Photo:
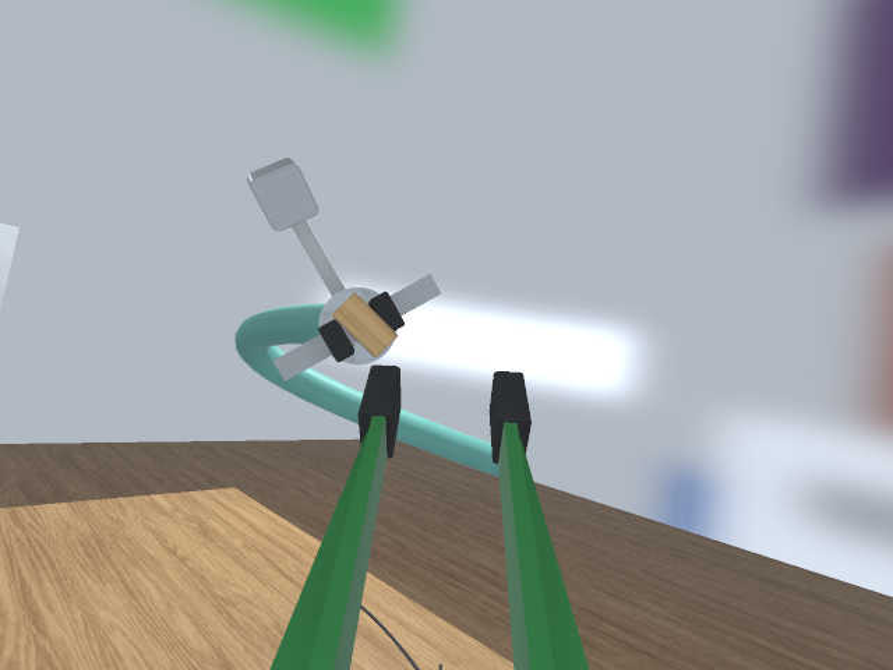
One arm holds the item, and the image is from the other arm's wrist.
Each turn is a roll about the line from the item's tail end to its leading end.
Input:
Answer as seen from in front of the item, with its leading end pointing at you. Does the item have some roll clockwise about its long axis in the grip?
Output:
No

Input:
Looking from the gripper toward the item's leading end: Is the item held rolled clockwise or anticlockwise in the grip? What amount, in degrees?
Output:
16° clockwise

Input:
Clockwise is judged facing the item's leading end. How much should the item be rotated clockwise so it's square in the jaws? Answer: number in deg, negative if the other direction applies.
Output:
16

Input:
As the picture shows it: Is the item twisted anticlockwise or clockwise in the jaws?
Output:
Anticlockwise
